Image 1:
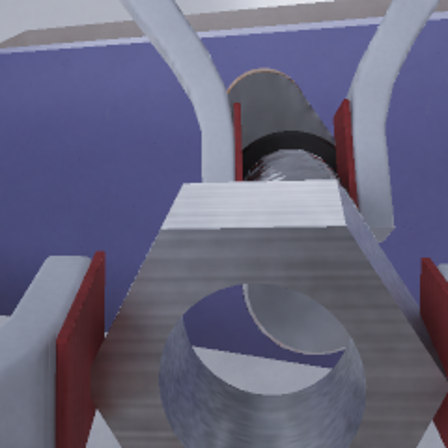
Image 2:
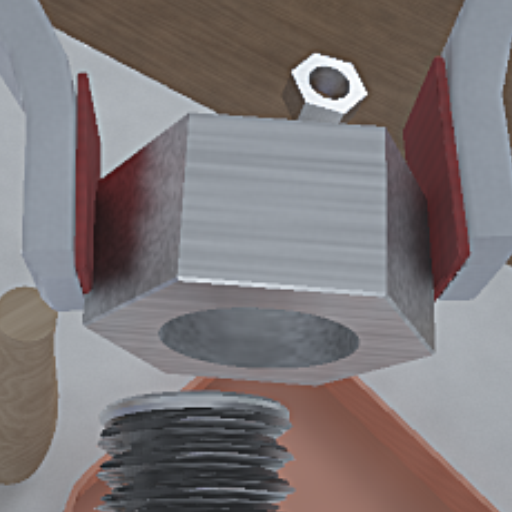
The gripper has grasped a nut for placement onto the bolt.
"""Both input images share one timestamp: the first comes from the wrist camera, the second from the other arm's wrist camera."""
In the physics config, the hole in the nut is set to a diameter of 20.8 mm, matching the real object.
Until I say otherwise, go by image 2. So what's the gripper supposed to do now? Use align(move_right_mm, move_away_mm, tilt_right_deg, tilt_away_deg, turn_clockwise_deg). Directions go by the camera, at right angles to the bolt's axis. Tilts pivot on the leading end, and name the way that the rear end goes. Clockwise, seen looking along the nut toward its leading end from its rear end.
align(-6.8, -1.0, -5, -2, 0)
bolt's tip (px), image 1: x=316, y=283
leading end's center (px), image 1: x=266, y=311
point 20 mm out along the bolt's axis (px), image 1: x=337, y=355
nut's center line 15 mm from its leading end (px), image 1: x=261, y=375
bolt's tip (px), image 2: x=193, y=410
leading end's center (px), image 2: x=257, y=341
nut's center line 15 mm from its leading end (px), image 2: x=262, y=211
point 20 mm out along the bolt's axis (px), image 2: x=189, y=228
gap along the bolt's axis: 7.4 mm
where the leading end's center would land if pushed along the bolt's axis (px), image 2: x=260, y=411
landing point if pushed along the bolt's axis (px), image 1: x=263, y=287
